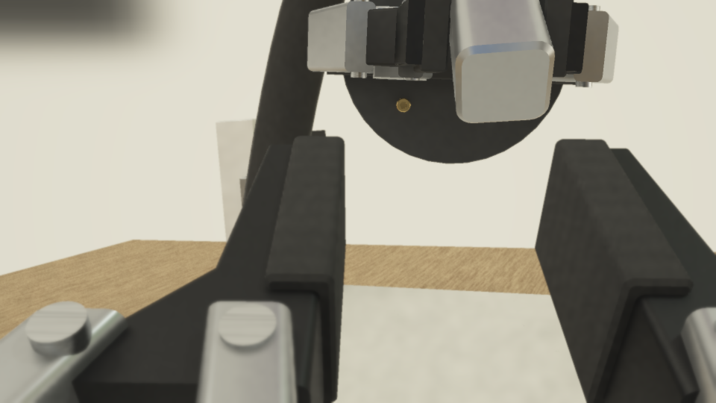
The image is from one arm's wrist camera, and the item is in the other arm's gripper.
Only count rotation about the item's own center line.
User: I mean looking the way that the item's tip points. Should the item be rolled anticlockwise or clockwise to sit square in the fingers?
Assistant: anticlockwise
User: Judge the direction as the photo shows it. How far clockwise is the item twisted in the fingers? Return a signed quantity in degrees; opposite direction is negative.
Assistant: -8
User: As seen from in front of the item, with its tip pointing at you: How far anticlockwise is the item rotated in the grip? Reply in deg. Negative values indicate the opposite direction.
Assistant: 8
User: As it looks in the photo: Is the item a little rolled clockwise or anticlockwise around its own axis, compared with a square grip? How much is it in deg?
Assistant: 8° anticlockwise
